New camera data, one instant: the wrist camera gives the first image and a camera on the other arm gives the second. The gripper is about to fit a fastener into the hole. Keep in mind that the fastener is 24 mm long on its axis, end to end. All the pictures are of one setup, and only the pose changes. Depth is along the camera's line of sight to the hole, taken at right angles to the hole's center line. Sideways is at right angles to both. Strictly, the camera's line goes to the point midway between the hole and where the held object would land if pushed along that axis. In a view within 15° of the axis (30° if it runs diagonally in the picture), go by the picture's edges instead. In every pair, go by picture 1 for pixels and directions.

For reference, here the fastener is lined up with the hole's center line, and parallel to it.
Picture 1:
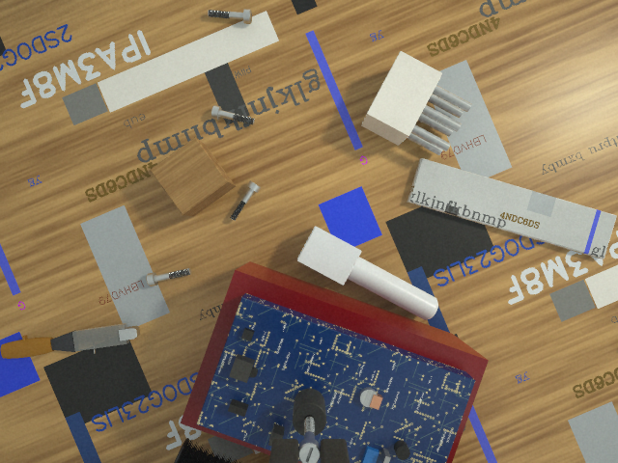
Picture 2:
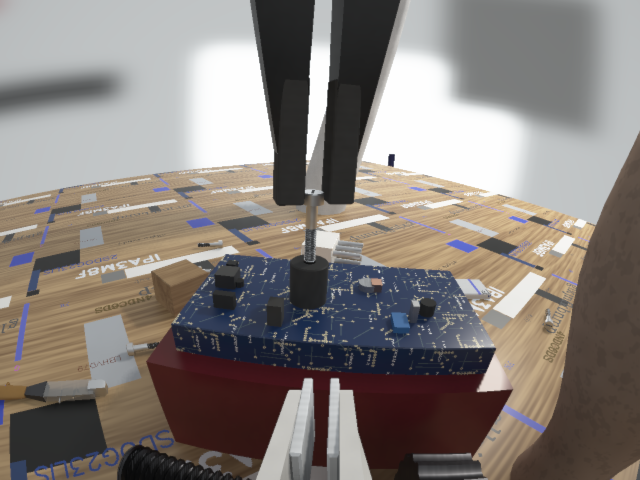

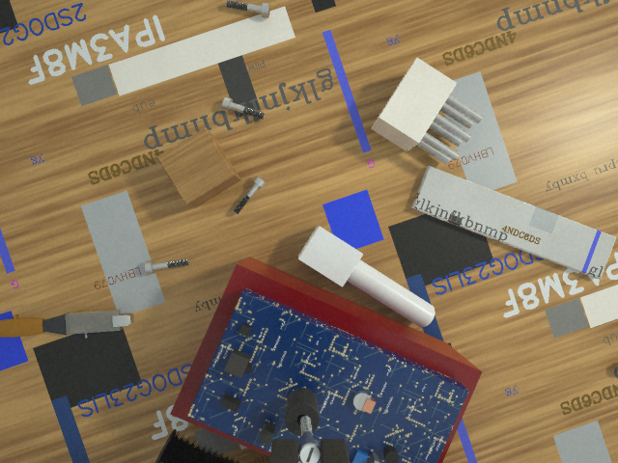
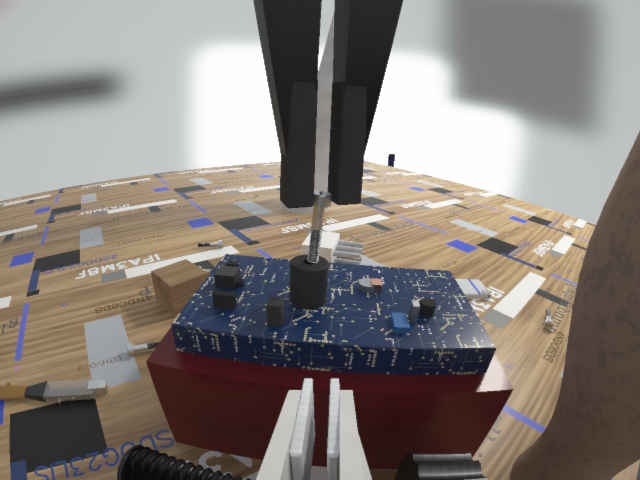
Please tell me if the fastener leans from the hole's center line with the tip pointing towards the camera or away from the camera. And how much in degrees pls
1° towards

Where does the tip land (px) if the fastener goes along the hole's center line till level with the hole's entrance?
[305, 420]

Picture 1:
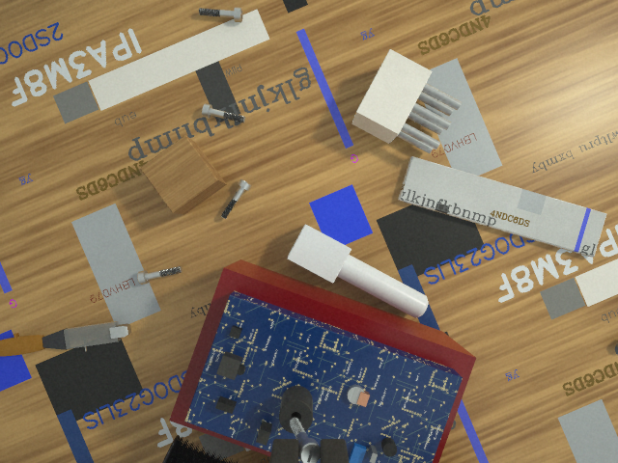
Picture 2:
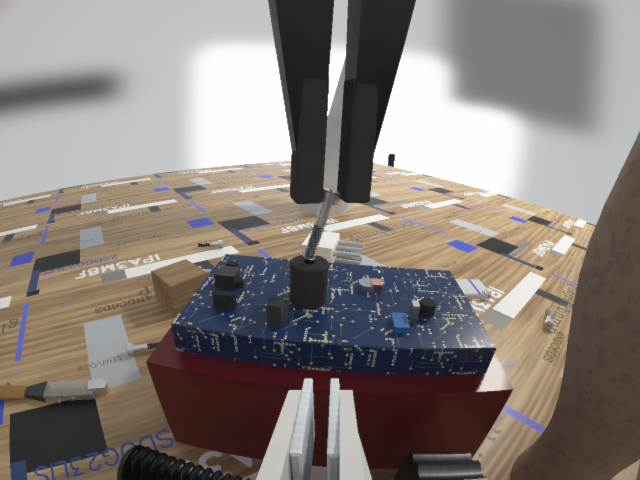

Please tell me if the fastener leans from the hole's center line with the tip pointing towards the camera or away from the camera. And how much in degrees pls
1° away

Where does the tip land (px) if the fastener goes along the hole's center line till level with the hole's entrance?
[294, 419]

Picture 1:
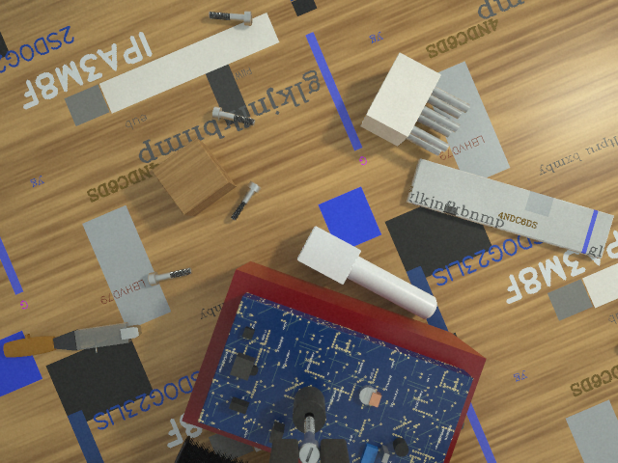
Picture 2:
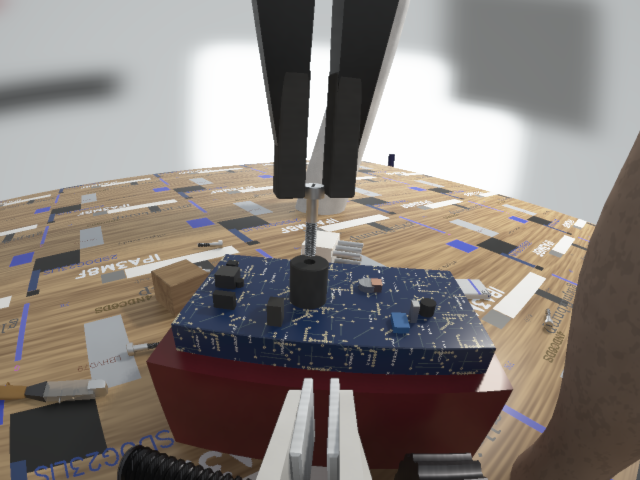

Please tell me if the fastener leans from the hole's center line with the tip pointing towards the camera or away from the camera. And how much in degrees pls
0°

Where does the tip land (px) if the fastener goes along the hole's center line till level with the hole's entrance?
[309, 417]

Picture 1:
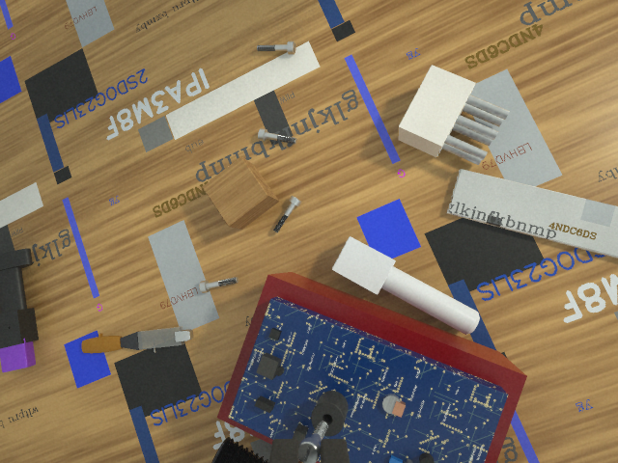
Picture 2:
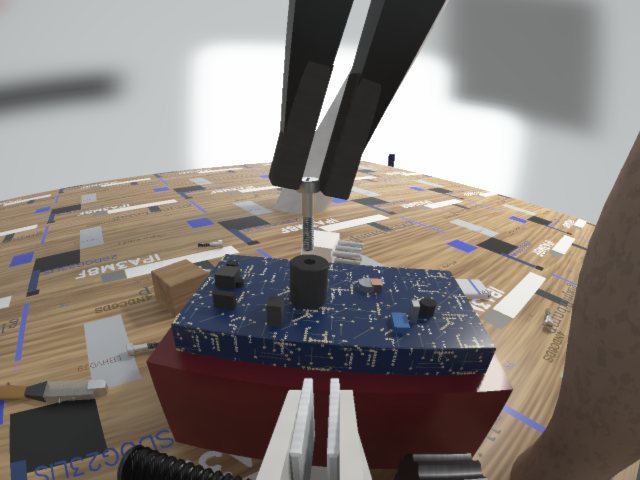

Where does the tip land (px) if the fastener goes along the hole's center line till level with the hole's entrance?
[325, 421]
